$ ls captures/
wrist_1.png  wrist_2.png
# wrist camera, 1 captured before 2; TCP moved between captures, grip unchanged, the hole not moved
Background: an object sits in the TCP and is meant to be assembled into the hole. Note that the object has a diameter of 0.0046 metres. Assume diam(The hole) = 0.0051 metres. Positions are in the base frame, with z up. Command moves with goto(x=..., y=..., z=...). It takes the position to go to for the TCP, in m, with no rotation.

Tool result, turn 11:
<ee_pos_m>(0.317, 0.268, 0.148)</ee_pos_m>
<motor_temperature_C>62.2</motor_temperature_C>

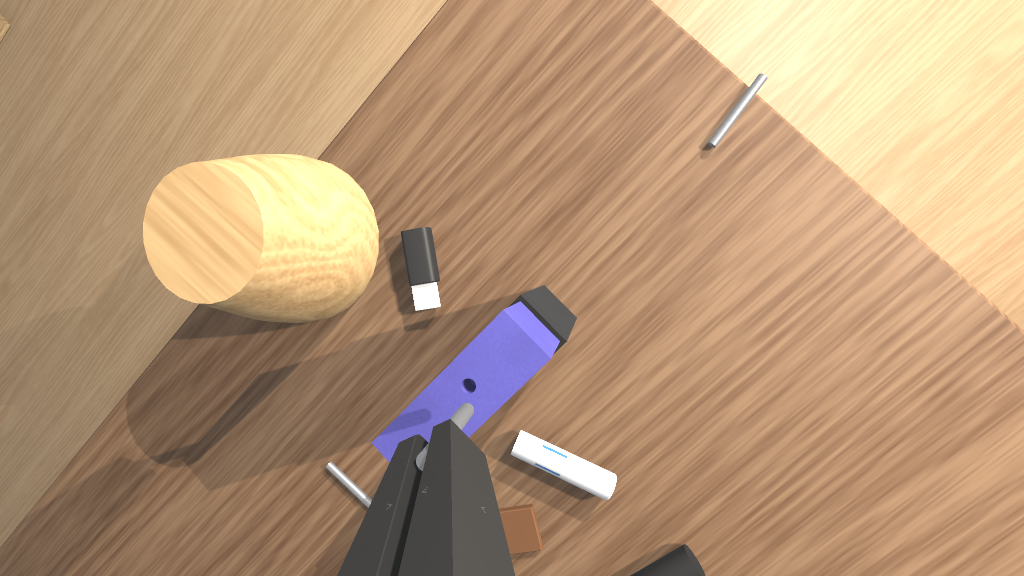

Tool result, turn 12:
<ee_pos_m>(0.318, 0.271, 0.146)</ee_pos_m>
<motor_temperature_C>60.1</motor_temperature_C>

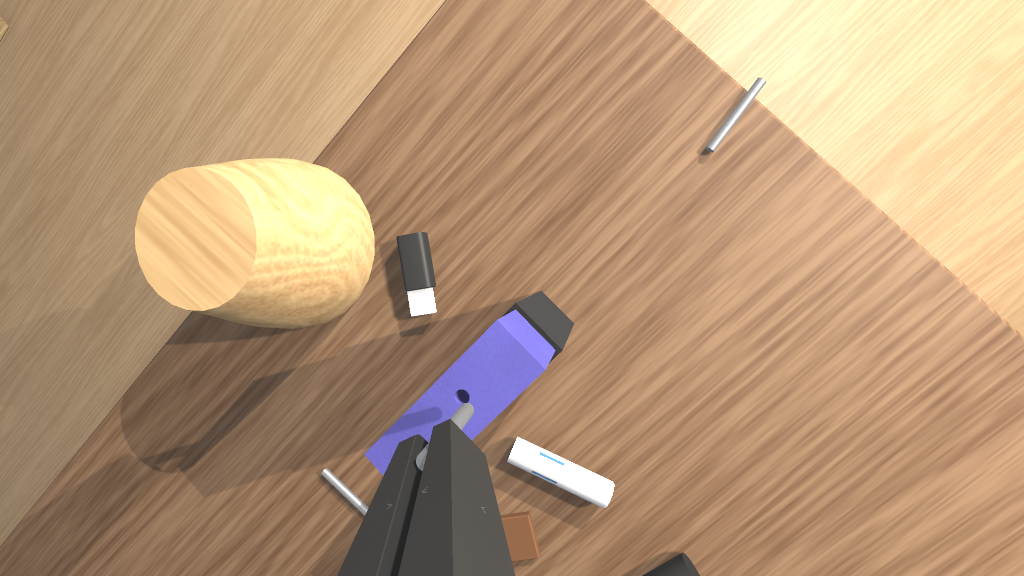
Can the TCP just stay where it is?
goto(x=0.318, y=0.271, z=0.146)
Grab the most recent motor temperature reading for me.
60.1 C
